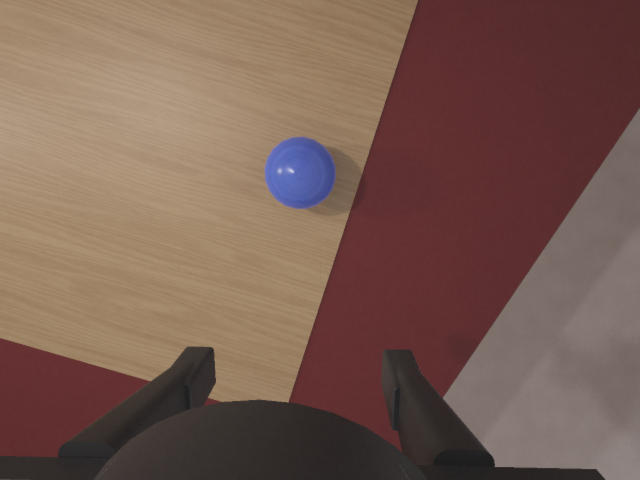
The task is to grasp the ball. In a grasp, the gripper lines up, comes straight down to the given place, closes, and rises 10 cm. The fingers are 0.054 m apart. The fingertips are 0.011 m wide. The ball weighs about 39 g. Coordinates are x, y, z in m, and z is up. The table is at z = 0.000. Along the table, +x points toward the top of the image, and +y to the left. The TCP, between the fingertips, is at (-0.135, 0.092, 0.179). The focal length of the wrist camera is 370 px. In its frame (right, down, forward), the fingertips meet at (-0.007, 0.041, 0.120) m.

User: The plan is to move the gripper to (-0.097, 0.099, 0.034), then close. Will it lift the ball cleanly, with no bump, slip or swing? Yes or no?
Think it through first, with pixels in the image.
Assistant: Open fingertips: (266, 204) and (345, 205)
Their height above the table: 0.034 m
Way in: clear.
The fingers overlap it by 0.010 m from their tips.
They meet a corner or a slope.
That's too steep for friction to hold.
Answer: No

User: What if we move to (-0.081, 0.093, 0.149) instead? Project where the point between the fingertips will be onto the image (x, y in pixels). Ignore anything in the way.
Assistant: (300, 193)

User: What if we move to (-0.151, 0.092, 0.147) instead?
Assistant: (304, 362)
